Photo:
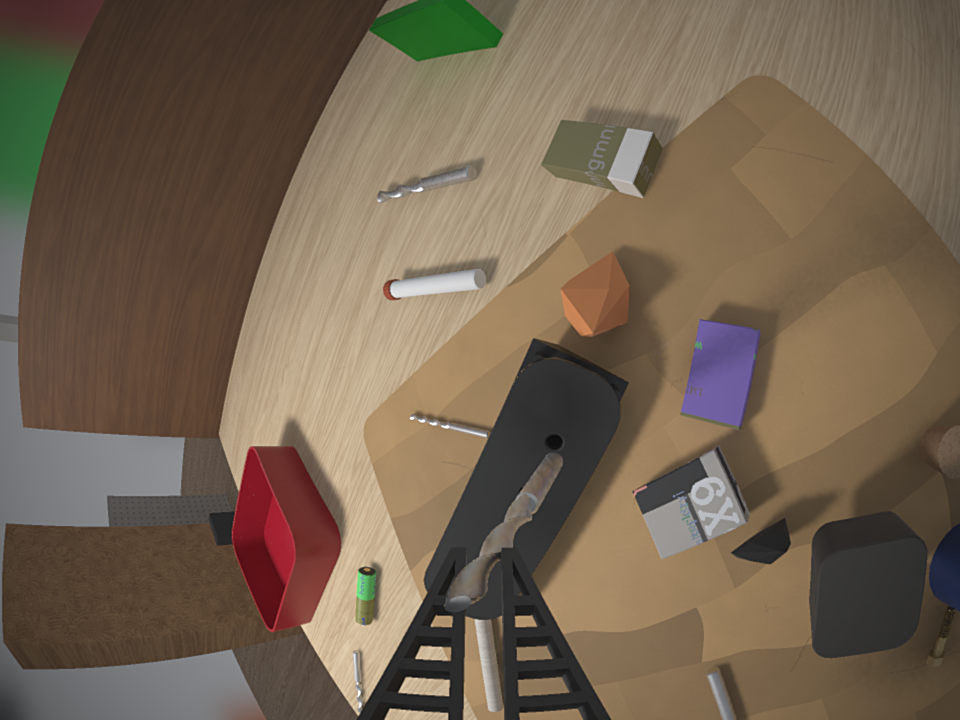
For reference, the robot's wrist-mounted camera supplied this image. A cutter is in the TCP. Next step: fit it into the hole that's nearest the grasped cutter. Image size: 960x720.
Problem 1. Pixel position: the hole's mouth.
(554, 442)
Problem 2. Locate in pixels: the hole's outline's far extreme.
(554, 450)
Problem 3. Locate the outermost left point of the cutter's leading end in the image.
(546, 460)
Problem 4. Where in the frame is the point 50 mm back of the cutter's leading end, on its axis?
(511, 526)
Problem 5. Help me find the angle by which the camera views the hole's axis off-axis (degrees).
19 degrees
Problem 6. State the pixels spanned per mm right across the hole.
2.4
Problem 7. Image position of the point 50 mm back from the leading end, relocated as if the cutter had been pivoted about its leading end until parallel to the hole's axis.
(549, 536)
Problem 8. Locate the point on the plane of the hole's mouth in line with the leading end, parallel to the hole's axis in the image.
(555, 435)
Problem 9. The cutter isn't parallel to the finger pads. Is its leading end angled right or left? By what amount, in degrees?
right, 21 degrees
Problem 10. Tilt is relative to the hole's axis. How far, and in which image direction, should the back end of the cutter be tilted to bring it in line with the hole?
11° to the right
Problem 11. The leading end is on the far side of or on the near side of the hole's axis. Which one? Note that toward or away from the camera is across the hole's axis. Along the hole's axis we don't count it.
near side
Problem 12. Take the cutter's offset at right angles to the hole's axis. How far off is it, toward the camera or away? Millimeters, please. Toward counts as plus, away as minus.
+3.1 mm
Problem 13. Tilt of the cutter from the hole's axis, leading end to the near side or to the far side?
far side
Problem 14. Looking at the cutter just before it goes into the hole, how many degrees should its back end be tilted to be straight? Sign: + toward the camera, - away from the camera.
-2°
